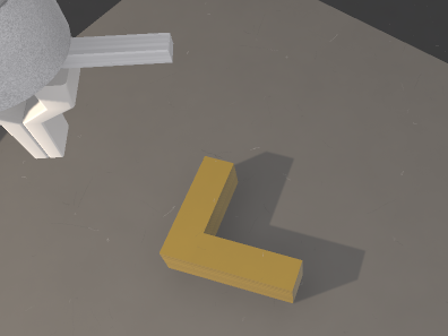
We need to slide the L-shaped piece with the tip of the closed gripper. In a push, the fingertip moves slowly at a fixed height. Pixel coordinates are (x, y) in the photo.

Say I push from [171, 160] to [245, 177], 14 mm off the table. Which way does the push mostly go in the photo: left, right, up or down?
right

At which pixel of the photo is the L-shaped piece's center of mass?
[222, 239]

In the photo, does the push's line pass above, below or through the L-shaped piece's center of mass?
Above it

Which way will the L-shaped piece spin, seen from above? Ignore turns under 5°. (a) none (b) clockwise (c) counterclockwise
b
